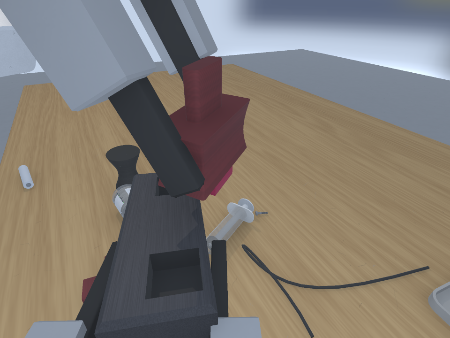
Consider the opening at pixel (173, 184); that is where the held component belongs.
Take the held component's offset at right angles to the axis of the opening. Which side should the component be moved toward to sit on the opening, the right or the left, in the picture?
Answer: left

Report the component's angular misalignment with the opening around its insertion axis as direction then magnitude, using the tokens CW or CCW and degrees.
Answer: CW 36

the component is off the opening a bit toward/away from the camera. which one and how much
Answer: toward, 15.7 mm

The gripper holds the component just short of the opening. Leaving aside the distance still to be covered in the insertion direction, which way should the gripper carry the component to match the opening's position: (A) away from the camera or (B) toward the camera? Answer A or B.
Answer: A

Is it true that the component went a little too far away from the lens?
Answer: No

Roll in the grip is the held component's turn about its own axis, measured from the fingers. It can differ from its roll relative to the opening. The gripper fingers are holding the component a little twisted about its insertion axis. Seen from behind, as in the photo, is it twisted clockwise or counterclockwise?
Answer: Clockwise

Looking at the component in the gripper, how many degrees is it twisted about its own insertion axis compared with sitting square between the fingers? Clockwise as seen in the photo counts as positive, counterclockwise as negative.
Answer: 10°

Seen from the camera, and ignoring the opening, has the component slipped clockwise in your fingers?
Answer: Yes

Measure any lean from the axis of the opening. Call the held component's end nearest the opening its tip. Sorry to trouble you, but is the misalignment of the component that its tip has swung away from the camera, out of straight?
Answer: Yes
